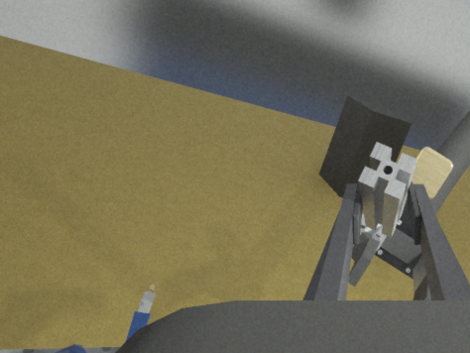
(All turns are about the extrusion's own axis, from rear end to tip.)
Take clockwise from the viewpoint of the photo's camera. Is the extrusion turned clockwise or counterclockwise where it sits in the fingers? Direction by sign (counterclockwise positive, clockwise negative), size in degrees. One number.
-24
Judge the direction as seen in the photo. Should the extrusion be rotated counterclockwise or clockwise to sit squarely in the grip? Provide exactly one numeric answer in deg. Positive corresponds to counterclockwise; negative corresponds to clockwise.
24
